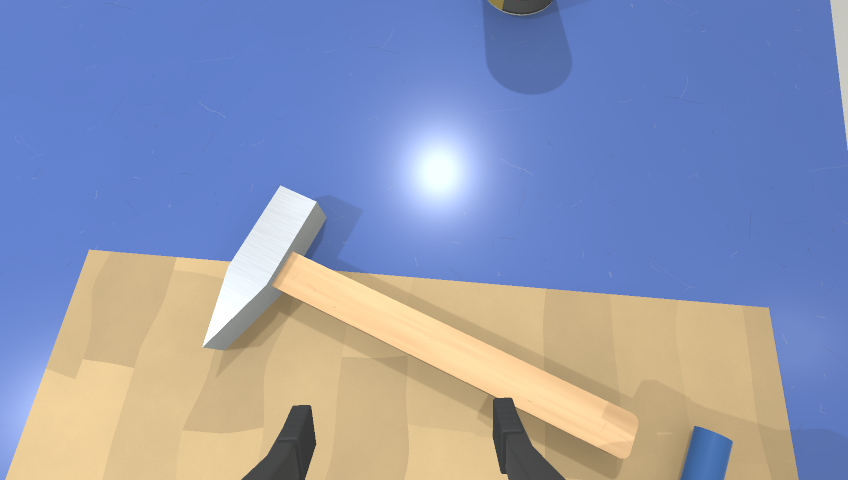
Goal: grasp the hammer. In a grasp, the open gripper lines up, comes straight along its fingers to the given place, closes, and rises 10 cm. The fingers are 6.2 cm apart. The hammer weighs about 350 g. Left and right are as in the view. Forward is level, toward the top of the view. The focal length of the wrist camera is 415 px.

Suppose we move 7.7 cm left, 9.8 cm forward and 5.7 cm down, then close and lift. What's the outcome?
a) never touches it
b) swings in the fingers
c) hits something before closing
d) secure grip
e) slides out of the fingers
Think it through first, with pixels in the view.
Open fingertips: [218, 221] and [329, 217]
Their height above the table: 1.8 cm
Way in: clear.
The fingers overlap it by 1.2 cm from their tips.
Width at the pads: 3.2 cm
Once gripped, the pads press on it head-on.
Weight: about 350 g
Center of mass: [290, 267]
The pads can hold that.
Answer: d

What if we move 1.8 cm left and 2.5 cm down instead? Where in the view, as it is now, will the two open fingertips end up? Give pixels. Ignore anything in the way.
[287, 418] and [440, 412]

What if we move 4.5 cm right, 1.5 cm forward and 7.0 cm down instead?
[439, 380] and [559, 375]

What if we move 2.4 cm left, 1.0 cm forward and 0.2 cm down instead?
[252, 394] and [424, 388]

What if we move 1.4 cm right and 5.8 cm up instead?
[305, 452] and [595, 442]

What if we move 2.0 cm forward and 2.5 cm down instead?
[334, 366] and [481, 360]

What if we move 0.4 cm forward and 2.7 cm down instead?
[332, 408] and [482, 402]

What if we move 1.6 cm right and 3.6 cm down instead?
[372, 416] and [517, 411]
